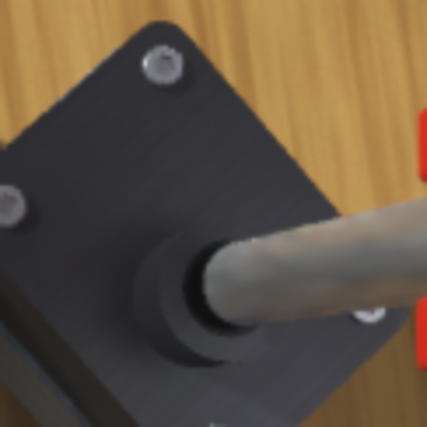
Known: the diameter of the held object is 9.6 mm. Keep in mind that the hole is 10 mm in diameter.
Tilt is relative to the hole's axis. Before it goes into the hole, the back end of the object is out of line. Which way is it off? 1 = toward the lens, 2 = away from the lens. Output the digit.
2
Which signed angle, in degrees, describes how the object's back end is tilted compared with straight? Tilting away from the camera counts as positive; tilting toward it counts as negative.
+5°
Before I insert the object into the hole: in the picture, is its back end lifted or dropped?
Dropped
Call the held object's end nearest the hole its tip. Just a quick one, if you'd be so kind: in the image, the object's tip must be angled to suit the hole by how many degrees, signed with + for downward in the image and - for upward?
+3°
